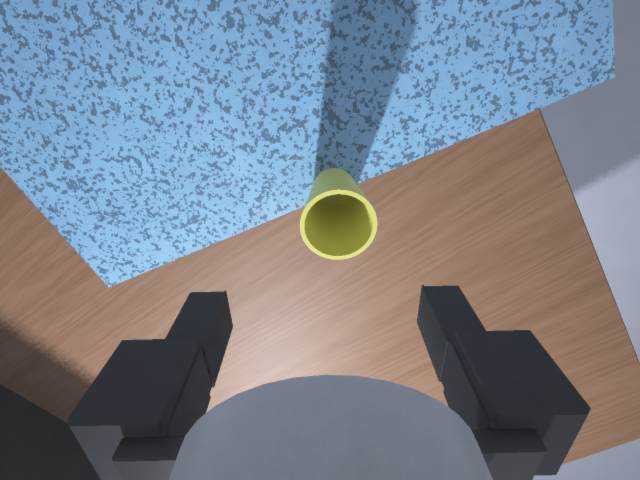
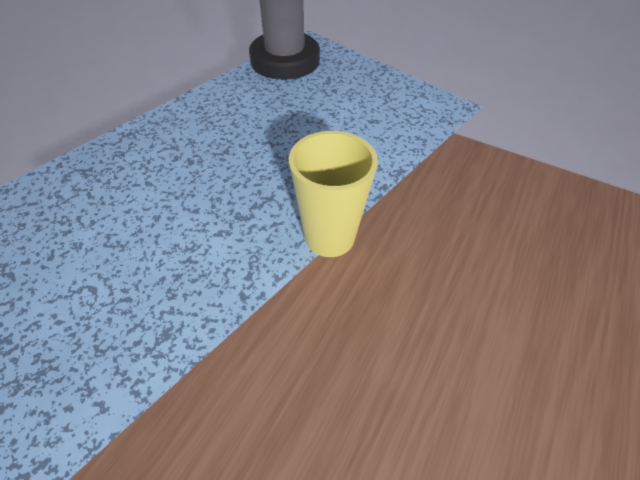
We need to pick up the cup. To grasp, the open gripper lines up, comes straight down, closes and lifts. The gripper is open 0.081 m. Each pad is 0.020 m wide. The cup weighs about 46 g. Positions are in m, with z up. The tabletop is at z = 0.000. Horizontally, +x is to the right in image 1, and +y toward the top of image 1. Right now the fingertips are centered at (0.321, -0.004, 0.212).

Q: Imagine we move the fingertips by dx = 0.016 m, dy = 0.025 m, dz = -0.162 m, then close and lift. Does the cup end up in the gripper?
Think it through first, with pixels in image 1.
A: Open fingertips: (291, 155) and (391, 152)
Their height above the table: 0.050 m
Way in: clear.
Between the pads: nothing. They close 0.007 m to the side of it.
Answer: No.

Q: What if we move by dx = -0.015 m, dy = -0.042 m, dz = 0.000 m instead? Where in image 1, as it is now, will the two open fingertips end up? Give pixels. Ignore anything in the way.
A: (209, 377) and (375, 373)

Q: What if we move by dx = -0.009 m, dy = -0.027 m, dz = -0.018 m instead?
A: (226, 328) and (384, 324)

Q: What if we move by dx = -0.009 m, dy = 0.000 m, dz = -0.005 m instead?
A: (212, 301) and (395, 296)

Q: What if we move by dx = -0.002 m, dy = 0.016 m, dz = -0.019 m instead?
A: (230, 253) and (408, 249)
